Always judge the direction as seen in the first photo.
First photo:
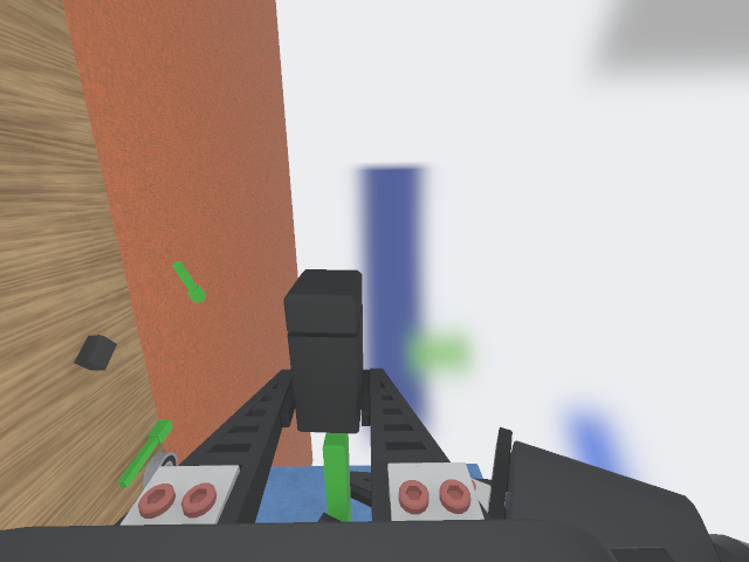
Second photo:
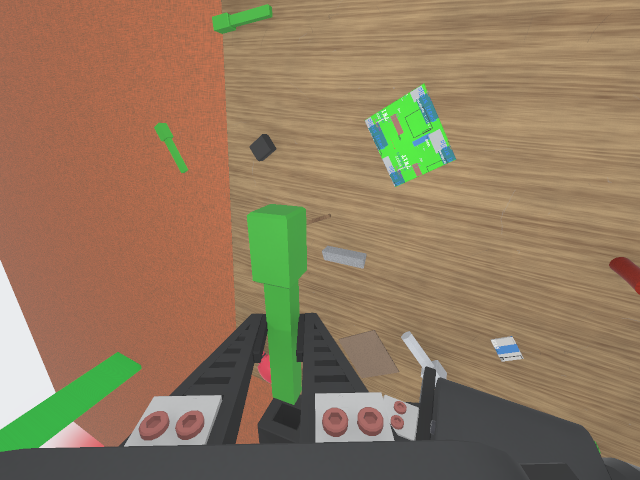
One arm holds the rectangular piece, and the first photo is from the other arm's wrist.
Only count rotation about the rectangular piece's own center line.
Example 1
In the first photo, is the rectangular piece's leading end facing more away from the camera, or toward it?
Toward
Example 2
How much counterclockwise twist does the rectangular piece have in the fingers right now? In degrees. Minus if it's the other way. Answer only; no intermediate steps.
23
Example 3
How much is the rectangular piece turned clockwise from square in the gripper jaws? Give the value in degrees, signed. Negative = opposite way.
-23
